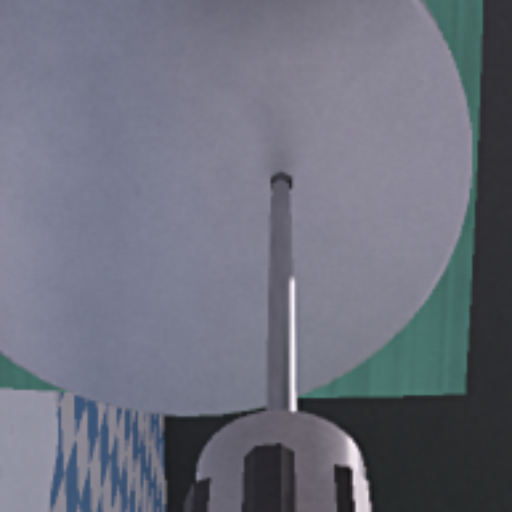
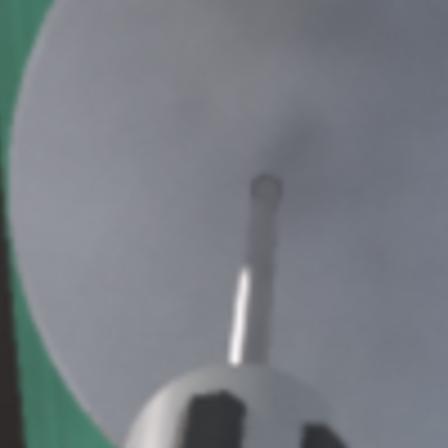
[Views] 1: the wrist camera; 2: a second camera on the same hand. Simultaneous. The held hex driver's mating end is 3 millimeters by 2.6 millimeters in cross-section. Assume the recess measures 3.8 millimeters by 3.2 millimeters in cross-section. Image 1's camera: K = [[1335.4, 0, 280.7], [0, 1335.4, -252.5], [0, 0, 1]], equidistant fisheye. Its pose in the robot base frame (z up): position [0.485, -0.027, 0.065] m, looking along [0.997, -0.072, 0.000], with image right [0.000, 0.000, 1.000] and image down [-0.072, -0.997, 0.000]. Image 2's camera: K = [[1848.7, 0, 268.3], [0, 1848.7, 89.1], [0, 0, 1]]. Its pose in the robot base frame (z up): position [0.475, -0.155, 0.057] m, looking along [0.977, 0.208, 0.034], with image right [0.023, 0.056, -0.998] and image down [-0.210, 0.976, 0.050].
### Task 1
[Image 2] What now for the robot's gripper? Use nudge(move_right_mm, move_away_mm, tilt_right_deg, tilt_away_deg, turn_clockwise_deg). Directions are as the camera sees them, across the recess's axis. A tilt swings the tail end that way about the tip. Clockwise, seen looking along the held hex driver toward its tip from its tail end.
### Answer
nudge(-0.1, 0.3, 0, 0, 0)
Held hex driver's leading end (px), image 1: (280, 188)
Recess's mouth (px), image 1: (281, 182)
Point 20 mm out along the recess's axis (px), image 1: (281, 240)
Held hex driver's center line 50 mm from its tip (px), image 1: (280, 360)
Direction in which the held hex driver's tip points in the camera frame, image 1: [0.00, -0.07, 1.00]
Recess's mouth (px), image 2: (265, 190)
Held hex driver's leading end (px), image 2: (266, 190)
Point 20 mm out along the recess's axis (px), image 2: (260, 244)
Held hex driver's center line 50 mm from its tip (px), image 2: (250, 355)
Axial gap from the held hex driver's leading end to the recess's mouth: 1.3 mm
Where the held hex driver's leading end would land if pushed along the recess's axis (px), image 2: (266, 187)
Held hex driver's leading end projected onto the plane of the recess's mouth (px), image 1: (280, 184)

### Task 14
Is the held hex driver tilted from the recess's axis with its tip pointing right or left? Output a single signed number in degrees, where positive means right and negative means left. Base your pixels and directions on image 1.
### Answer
0
